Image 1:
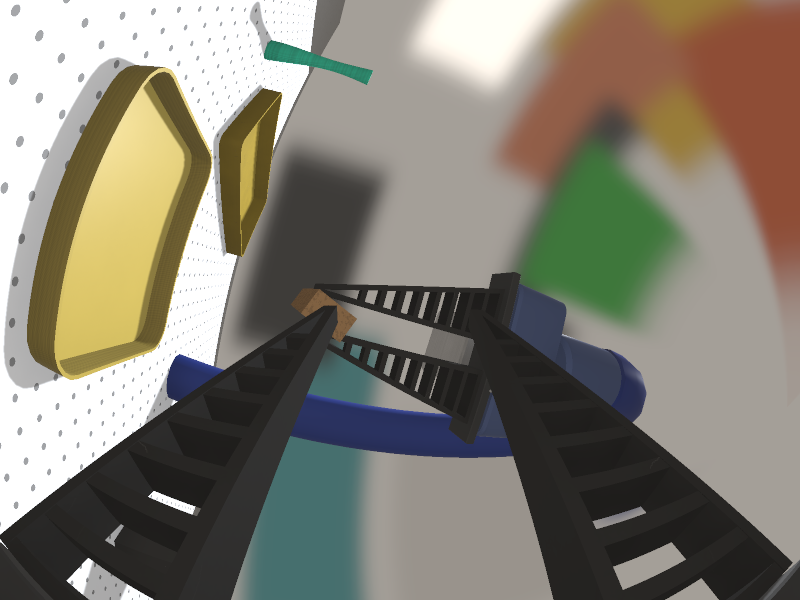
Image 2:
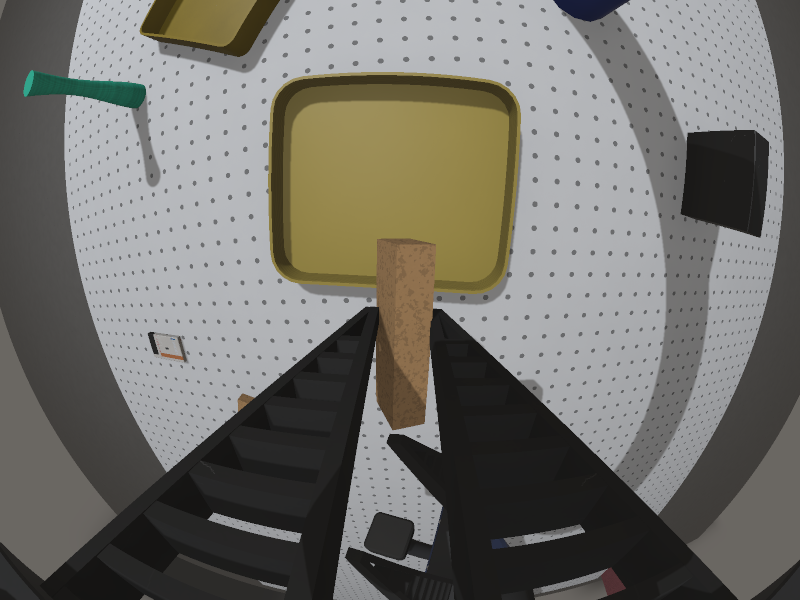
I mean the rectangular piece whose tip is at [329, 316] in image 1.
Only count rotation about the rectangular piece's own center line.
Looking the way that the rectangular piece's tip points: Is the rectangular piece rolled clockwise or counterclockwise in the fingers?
Counterclockwise
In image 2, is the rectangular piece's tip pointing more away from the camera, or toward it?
Away
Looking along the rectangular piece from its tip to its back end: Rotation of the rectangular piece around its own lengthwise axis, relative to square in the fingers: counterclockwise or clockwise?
Clockwise
